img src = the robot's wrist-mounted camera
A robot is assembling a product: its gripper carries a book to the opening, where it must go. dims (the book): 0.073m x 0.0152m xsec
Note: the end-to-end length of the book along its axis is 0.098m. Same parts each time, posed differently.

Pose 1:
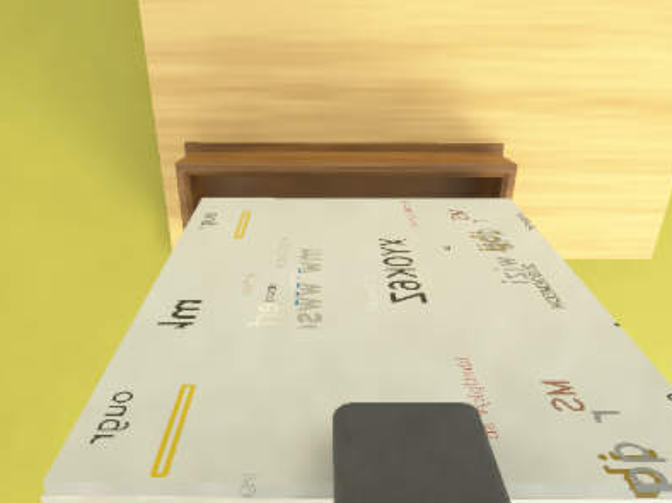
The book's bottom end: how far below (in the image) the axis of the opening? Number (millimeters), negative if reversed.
2

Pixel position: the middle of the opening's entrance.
[345, 217]

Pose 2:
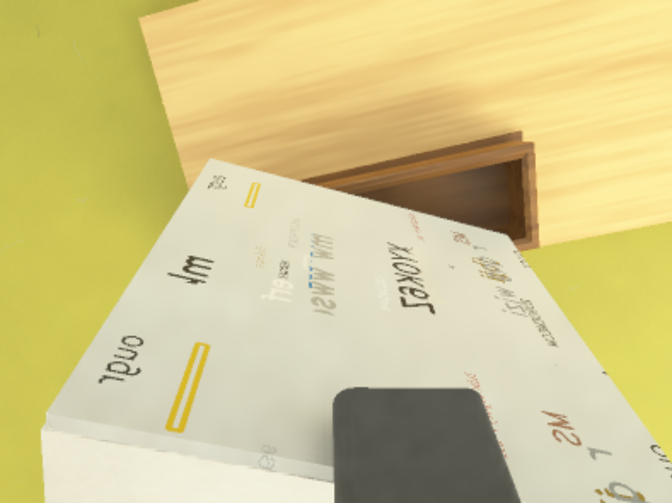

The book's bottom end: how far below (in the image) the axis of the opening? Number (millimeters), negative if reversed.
-2

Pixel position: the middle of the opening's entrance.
[370, 231]

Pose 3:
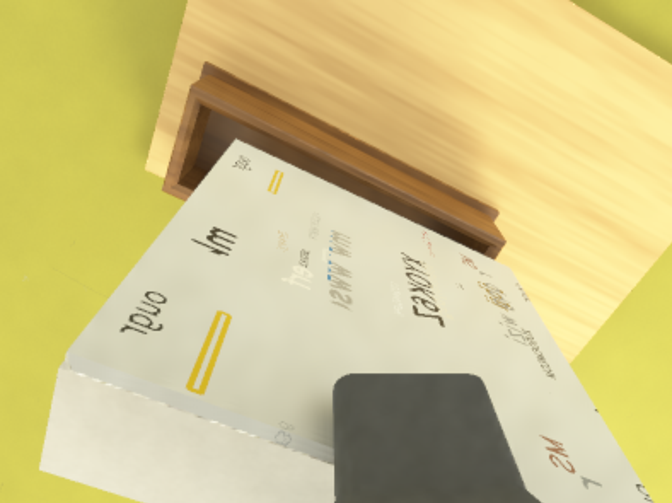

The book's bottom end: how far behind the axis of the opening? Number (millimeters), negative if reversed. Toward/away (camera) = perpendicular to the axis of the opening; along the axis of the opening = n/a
4

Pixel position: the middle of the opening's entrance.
[336, 217]

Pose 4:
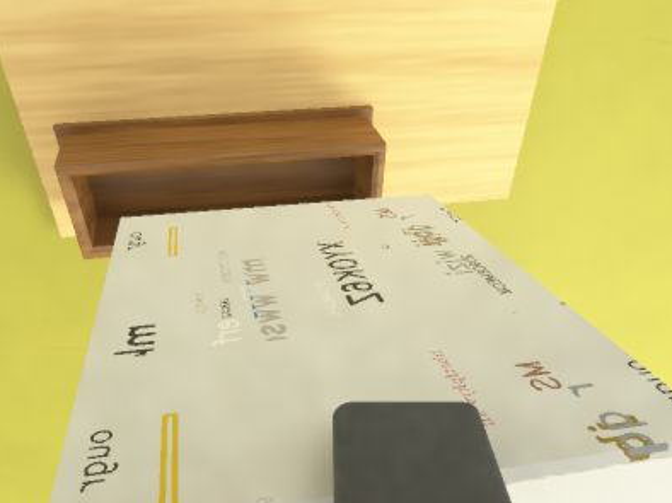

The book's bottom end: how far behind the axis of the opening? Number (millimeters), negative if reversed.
2

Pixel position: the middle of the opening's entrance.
[232, 203]

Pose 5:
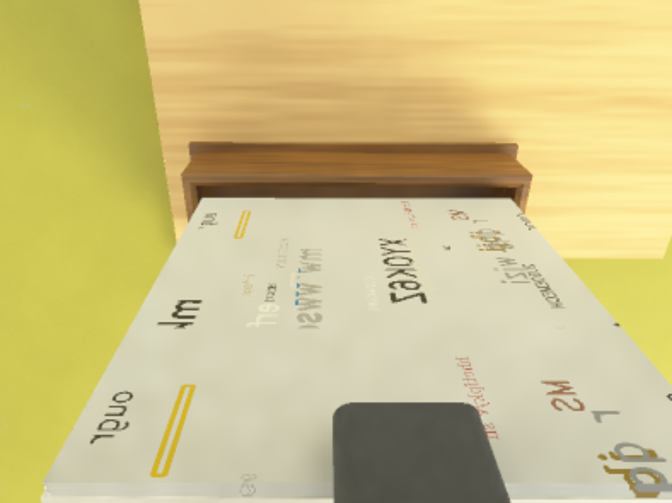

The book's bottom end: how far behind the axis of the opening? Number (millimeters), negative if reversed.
0

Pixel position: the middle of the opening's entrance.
[355, 227]

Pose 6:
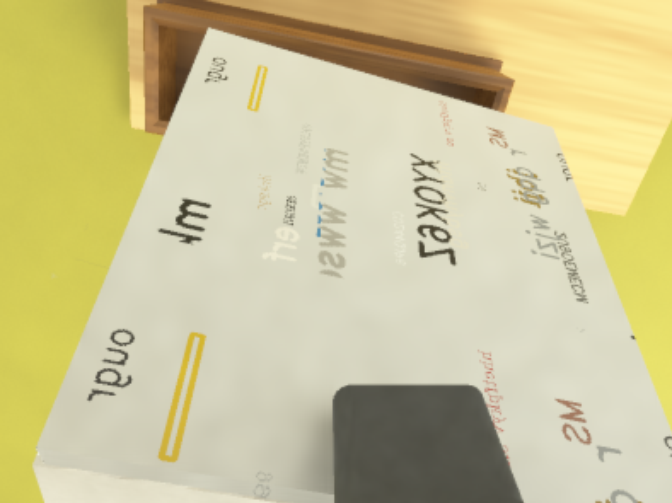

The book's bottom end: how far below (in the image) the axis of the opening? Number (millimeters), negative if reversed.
-1

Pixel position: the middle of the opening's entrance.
[325, 107]

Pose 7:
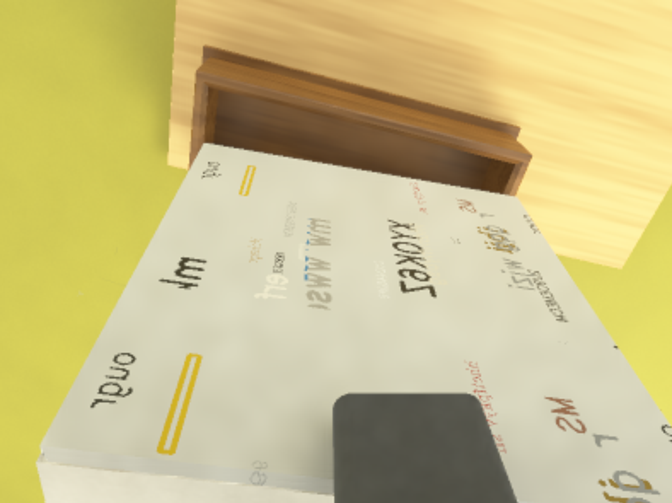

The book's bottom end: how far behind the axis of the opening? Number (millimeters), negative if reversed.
4

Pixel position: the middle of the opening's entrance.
[358, 168]
